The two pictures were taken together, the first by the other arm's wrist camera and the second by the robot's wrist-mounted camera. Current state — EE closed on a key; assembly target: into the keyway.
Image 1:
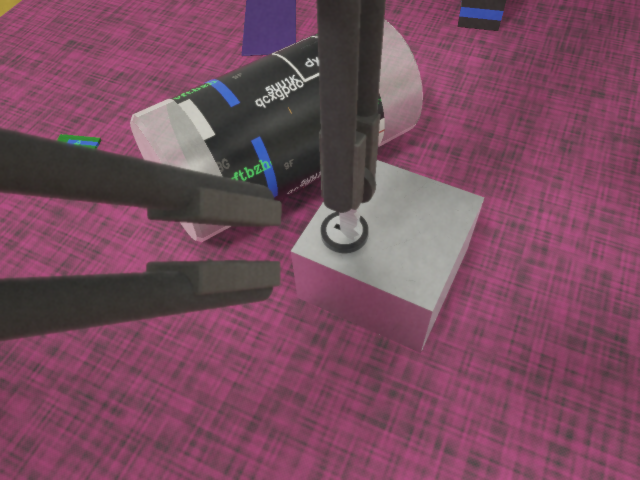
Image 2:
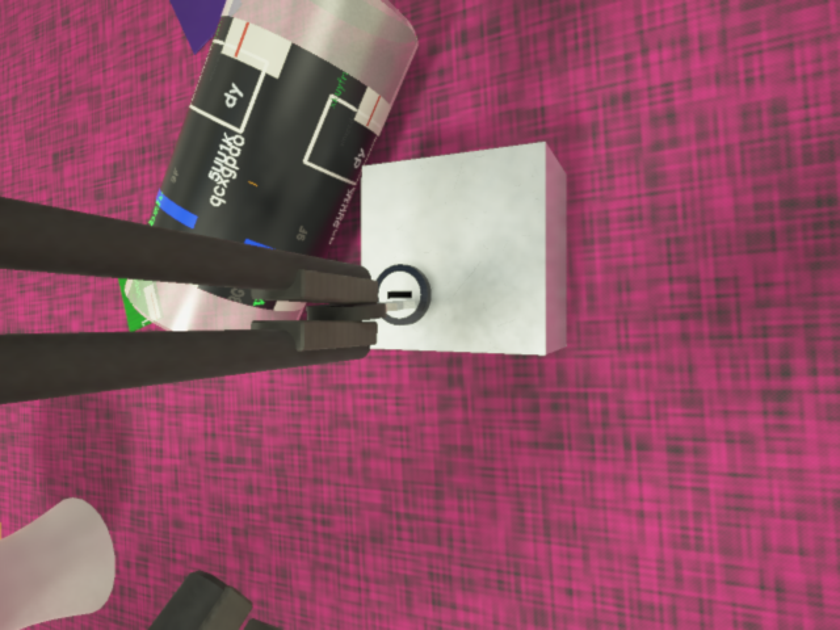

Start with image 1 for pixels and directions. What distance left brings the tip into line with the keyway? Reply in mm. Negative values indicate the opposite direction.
2.8
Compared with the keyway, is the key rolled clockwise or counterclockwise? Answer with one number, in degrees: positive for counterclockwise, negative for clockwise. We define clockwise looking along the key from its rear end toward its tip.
0
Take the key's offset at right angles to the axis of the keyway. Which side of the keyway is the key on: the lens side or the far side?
the lens side
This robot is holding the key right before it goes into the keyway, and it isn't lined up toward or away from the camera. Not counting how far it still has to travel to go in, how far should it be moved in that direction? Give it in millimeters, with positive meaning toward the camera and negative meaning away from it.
-4.4 mm
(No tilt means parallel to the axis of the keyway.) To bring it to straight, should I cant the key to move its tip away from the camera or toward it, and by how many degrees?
Tip toward the camera, 3°
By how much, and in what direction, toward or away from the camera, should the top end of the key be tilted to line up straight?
3° away from the camera
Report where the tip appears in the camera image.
x=351, y=236
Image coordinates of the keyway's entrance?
x=344, y=229
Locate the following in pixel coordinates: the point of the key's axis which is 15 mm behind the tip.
x=350, y=214
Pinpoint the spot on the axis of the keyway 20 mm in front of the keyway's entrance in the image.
x=344, y=197
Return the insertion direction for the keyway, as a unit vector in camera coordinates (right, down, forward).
[0.04, 0.57, 0.82]
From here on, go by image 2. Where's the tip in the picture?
x=410, y=303
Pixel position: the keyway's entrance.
x=399, y=294
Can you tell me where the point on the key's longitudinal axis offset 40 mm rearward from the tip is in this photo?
x=336, y=313
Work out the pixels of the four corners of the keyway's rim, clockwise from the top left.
x=386, y=291, x=411, y=290, x=411, y=298, x=386, y=298
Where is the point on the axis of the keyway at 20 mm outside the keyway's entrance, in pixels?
x=366, y=292
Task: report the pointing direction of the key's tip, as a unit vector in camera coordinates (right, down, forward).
[0.42, -0.06, 0.90]
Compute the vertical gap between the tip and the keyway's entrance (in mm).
1.2 mm
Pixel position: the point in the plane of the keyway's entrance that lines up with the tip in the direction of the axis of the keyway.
x=412, y=303
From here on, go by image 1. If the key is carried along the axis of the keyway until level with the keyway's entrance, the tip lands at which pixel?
x=351, y=238
